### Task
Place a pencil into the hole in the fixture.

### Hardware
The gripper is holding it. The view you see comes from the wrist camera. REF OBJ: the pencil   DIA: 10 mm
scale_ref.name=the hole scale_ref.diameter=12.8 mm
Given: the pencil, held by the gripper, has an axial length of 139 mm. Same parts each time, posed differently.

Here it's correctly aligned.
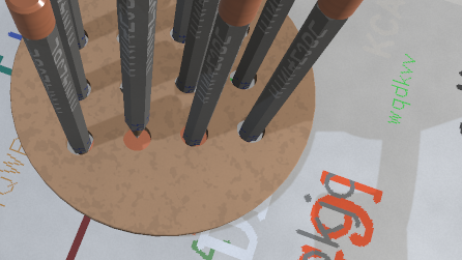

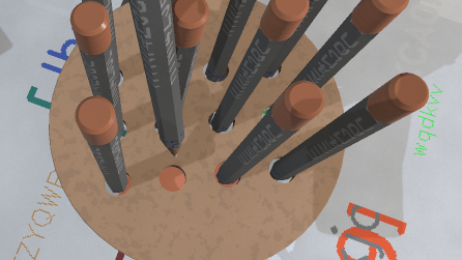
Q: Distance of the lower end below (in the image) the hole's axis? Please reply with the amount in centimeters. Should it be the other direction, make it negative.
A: -0.7
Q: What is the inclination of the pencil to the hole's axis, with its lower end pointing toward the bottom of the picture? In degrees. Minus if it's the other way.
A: 9
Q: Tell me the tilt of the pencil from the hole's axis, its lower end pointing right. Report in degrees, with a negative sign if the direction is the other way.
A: 7
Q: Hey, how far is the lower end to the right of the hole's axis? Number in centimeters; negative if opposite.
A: 0.0
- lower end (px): [175, 156]
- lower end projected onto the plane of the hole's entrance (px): [173, 162]
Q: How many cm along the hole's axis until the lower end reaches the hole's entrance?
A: Can't tell exactly from nearly end-on: probably 0.7 to 3.1 cm. A side view would settle it.

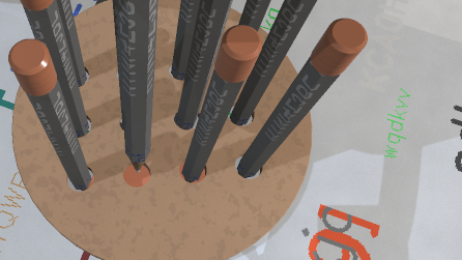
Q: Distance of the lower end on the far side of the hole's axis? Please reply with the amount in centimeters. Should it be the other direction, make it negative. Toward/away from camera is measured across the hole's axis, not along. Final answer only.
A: -0.2
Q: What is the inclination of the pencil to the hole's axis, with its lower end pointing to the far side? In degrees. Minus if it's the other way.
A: -6
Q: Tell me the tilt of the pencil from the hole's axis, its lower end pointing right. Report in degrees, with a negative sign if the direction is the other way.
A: 0
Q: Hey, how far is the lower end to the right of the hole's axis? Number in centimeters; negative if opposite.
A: 0.1
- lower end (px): [137, 171]
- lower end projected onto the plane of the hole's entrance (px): [137, 177]
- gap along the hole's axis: 0.9 cm

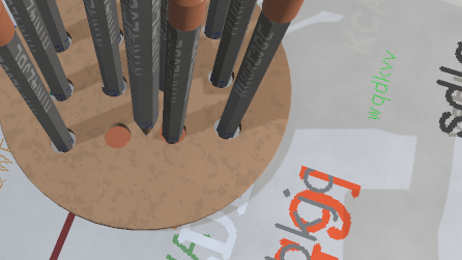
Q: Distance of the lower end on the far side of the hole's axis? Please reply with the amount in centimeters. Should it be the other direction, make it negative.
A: -0.4
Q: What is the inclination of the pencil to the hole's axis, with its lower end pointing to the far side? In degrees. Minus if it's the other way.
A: 0
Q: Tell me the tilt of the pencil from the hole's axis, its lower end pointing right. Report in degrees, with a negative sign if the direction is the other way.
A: 0
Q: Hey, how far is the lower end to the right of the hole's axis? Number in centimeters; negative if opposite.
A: 1.3
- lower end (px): [146, 135]
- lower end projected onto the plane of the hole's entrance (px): [147, 140]
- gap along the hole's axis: 0.8 cm

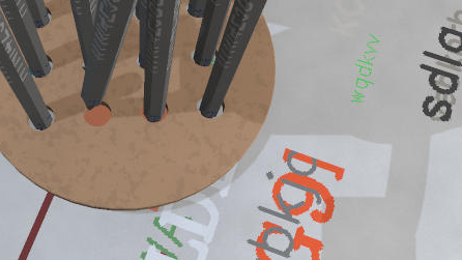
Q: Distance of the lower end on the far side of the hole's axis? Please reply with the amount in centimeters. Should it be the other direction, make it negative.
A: 0.2
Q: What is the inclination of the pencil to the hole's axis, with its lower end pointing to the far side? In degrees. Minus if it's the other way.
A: 8
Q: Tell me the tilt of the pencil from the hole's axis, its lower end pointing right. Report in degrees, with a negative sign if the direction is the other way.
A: -8
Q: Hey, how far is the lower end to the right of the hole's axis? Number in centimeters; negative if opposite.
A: -0.3
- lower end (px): [89, 109]
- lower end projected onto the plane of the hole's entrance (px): [89, 111]
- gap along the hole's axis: 0.1 cm

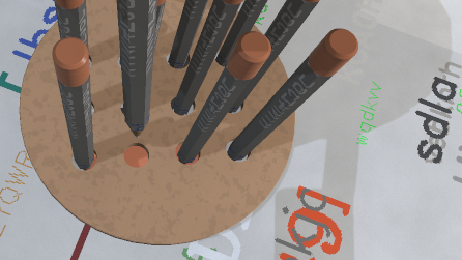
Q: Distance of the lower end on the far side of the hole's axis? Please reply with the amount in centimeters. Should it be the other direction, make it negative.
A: 0.1
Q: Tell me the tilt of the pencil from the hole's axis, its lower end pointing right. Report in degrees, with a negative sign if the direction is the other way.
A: 4
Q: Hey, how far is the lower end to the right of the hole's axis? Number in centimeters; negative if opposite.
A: -0.2
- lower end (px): [137, 137]
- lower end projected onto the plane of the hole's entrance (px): [133, 151]
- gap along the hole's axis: 2.5 cm

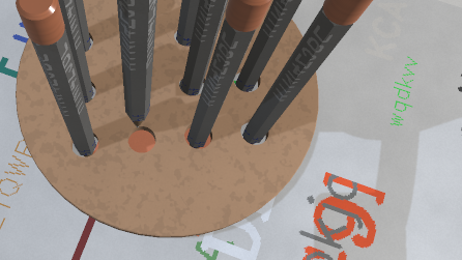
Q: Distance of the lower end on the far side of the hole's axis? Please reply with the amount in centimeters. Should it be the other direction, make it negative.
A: 0.5
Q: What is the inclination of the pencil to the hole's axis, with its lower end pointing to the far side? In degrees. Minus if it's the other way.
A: 2
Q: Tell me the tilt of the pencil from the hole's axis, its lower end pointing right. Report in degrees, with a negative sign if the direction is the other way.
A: 0
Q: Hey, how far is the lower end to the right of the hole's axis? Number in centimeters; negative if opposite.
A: -0.2
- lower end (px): [137, 126]
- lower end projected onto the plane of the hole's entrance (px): [137, 128]
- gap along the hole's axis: 0.3 cm

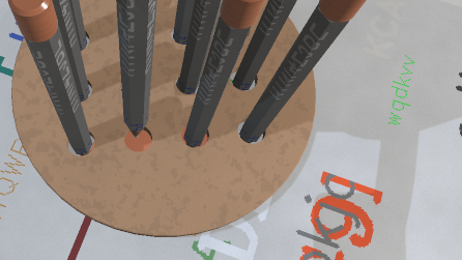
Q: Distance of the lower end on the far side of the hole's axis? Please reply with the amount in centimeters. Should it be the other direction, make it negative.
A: 0.0
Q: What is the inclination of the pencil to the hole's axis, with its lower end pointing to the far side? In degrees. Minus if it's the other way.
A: 0
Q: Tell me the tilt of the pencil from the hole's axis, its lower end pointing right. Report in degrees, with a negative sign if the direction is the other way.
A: 0
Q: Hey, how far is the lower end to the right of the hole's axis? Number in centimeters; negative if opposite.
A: -0.1
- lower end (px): [135, 137]
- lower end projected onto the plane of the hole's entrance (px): [135, 137]
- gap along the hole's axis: 0.1 cm
